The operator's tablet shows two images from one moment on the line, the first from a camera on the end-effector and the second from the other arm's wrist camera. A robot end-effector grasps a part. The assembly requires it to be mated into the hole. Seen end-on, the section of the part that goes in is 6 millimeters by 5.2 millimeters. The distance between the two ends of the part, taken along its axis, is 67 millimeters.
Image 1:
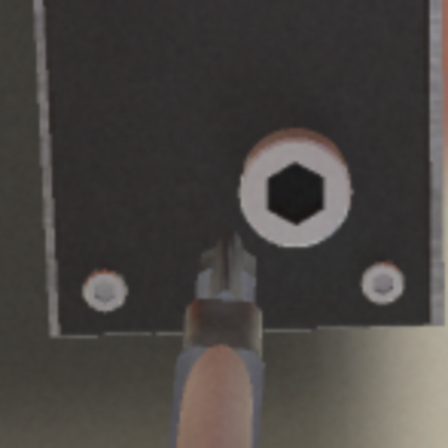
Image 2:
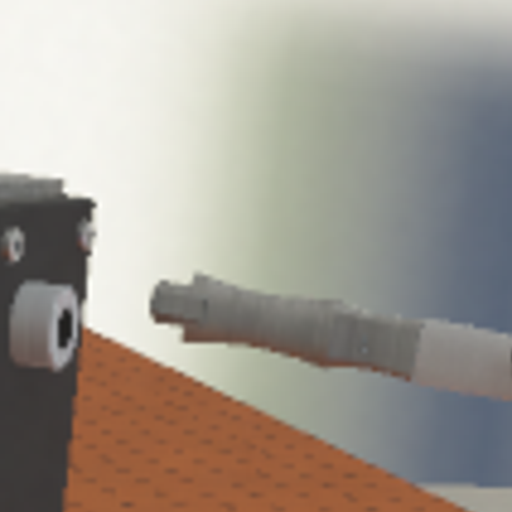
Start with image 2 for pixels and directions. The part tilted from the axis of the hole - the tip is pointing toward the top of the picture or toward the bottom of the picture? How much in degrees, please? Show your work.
Tip at [155, 300]
50 mm back along its center line: [503, 366]
If it were straight, that would be at [506, 350]
The difference has a component of 16.2 px toward the bottom of the picture
At about 7.4 px/mm, that's 16.2 / 7.4 = 2.2 mm
Its back end leans asin(2.2 / 50) = 3° that way, so its tip points toward the top of the picture
=> 3° up
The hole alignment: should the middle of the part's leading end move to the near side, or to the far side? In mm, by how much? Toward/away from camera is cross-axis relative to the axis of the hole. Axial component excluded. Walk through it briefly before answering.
Image 2: tip at [155, 300], hole at [65, 328]
Image 1: tip at [227, 270], hole at [295, 193]
Let g be the gap along the axis, d the offset away from image 2's camera, and s the offset downward in image 2
s ≈ -5.7 mm
In image 2 it looks 12.0 mm out along the axis: 0.95 g + 0.32 d = 12.0
In image 1 it looks -6.8 mm across the axis (right is positive): -0.99 d + 0.14 s = -6.8
Solving: g = 10.6 mm, d = 6.1 mm
=> 6.1 mm to the near side
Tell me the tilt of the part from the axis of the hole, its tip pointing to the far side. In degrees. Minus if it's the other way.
+1
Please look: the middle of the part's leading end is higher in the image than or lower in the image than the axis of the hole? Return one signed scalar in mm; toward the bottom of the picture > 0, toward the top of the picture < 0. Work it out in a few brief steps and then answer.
Tip at [155, 300], hole at [65, 328]
Gap along the axis ≈ 10.6 mm
Pushed straight in, it lands at [84, 290]
Its miss has a component of 40.4 px toward the top of the picture
Scale that way ≈ 7.1 px/mm
Offset = 40.4 / 7.1 = 5.7 mm
=> -5.7
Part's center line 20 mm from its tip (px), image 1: [222, 331]
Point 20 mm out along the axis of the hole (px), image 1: [297, 245]
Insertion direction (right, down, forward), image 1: [-0.03, -0.13, 0.99]
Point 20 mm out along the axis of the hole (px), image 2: [202, 348]
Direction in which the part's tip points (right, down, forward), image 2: [-0.95, -0.19, 0.24]
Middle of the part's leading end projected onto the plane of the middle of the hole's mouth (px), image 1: [231, 241]
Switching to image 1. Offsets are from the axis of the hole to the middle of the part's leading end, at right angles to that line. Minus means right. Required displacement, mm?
-6.7 mm
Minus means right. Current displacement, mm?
6.7 mm
